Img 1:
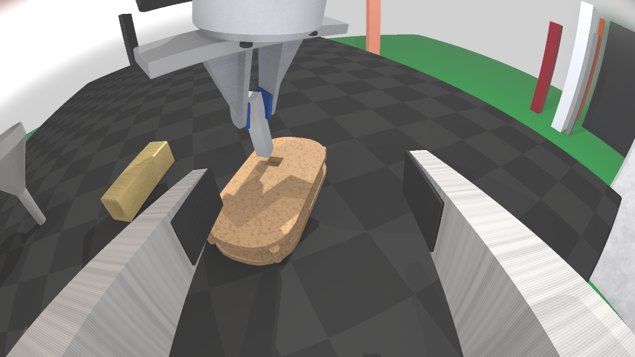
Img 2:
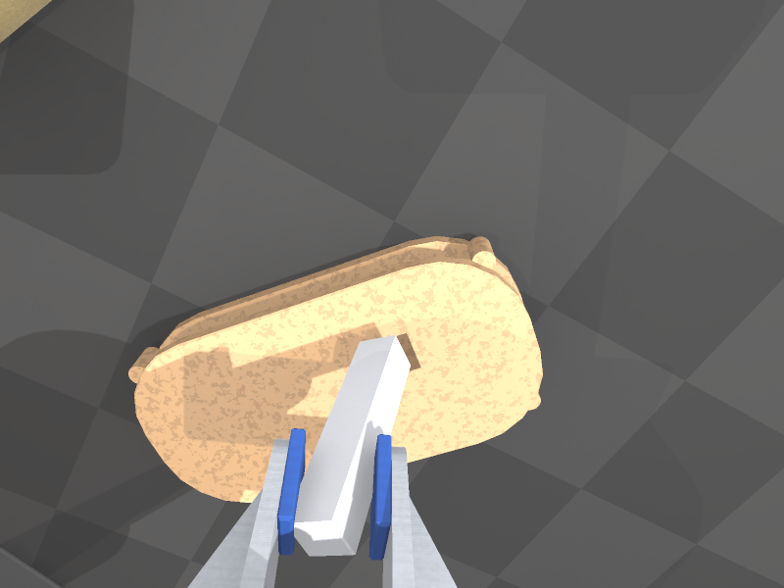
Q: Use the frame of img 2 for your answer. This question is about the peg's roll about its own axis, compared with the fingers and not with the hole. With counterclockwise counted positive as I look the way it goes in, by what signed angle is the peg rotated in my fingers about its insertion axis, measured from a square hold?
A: 29°
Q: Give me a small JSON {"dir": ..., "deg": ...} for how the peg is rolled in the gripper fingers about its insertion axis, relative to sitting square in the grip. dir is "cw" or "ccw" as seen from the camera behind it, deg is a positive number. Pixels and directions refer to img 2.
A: {"dir": "ccw", "deg": 29}
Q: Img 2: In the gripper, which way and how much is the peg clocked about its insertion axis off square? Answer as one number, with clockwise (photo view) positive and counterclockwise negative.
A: -29°
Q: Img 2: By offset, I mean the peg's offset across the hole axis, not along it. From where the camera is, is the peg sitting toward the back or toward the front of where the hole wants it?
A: front
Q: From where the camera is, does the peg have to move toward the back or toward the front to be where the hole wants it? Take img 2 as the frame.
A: back
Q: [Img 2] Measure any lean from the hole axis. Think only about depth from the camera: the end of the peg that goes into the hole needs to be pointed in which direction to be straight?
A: Away from the camera
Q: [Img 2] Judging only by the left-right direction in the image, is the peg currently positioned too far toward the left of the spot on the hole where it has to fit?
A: Yes
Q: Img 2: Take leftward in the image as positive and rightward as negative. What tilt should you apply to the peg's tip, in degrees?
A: 11°
